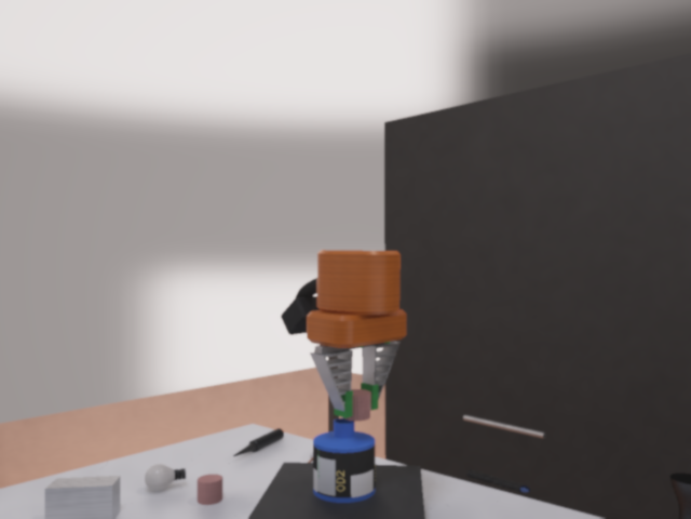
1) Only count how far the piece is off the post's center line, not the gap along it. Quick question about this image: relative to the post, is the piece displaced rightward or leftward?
It's displaced rightward.
